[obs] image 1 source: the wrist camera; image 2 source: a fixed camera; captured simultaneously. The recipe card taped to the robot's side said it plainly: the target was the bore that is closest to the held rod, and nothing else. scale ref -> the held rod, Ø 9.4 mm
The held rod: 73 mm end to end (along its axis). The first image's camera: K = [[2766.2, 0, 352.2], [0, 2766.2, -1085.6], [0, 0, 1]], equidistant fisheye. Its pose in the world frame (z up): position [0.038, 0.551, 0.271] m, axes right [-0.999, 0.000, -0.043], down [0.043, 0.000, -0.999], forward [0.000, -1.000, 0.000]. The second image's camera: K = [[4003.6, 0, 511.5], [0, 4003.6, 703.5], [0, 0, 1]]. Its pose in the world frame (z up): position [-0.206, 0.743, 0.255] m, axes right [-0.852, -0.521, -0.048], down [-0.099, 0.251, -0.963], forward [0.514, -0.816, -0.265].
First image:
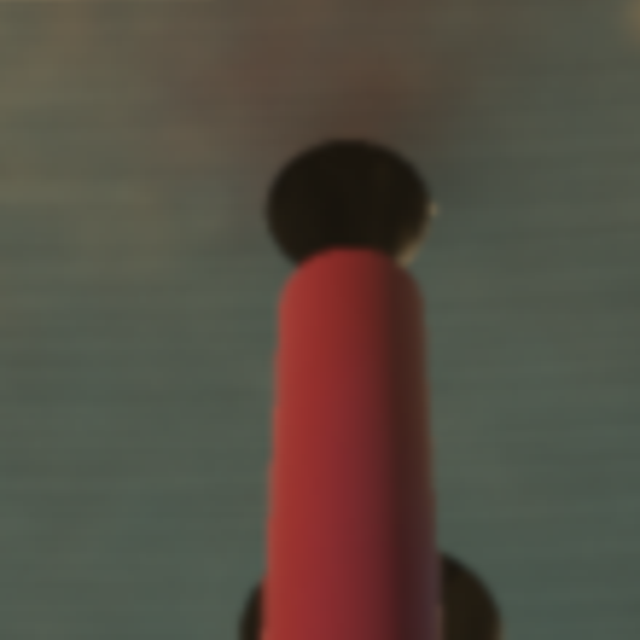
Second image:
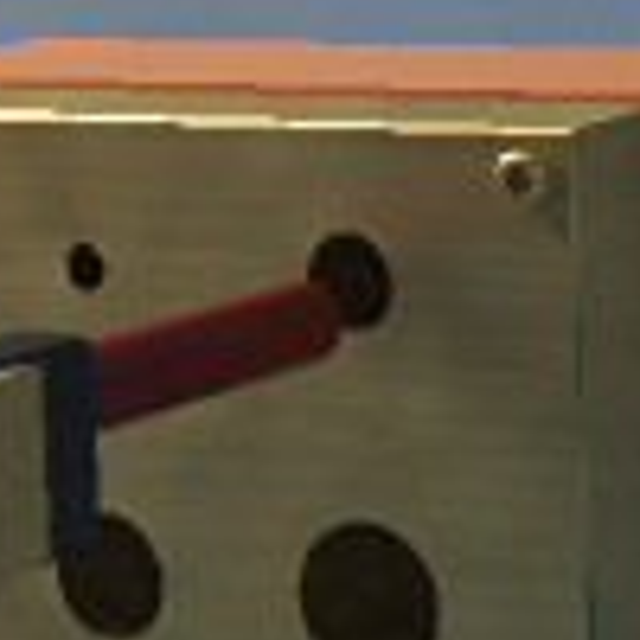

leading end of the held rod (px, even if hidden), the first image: (352, 306)
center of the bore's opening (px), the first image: (348, 211)
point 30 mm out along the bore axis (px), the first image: (348, 436)
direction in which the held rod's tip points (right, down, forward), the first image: [0.00, 0.00, 1.00]
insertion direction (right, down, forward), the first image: [0.00, 0.00, 1.00]
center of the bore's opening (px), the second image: (349, 282)
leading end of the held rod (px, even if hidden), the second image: (308, 321)
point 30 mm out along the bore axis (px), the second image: (190, 329)
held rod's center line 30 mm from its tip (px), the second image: (144, 371)
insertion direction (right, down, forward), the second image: [0.52, -0.25, 0.82]
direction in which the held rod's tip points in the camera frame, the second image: [0.52, -0.25, 0.82]
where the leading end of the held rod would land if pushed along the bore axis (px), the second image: (352, 307)
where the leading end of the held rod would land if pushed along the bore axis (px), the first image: (352, 247)
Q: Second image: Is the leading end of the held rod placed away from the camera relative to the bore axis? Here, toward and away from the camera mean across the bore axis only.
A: yes
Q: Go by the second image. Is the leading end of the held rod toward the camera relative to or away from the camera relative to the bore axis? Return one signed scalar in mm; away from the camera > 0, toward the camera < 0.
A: +0.7
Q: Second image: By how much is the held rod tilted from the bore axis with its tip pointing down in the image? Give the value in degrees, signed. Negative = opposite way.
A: 0
